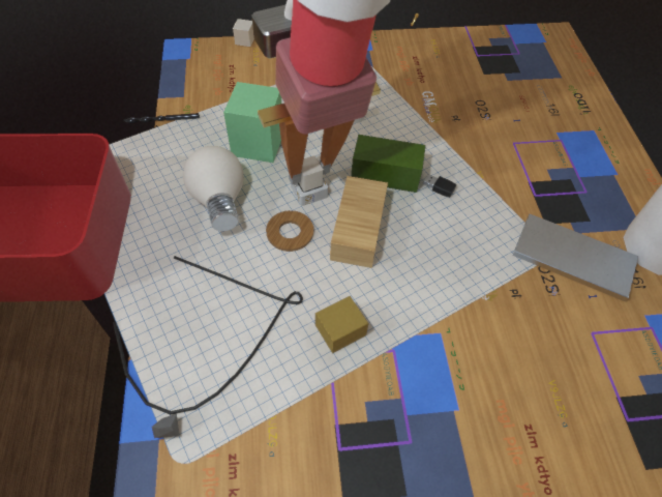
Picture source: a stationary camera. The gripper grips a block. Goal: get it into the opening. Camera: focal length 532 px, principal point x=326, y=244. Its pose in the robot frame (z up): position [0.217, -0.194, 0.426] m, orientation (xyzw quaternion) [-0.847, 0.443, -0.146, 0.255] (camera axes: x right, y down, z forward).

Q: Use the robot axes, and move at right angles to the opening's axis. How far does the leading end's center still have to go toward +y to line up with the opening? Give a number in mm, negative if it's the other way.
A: 0
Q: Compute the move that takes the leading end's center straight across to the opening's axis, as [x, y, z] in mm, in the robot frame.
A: [-0.2, 0.2, 0.0]
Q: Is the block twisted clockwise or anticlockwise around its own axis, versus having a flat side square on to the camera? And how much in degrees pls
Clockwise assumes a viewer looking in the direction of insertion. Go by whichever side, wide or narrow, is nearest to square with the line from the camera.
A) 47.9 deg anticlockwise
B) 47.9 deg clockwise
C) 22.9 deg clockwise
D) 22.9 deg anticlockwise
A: D
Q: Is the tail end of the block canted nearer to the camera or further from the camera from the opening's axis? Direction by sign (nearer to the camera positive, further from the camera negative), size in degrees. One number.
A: 0.0
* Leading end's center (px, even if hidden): x=309, y=181
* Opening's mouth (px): x=309, y=181
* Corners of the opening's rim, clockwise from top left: x=294, y=177, x=314, y=170, x=323, y=185, x=303, y=192
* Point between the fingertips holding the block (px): x=309, y=175
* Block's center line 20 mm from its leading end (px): x=309, y=168
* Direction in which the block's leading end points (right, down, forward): [-0.02, 0.56, 0.83]
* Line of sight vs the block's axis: 40.9 deg
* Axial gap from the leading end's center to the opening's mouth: 0 mm
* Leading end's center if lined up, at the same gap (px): x=309, y=181
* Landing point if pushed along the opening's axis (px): x=309, y=181
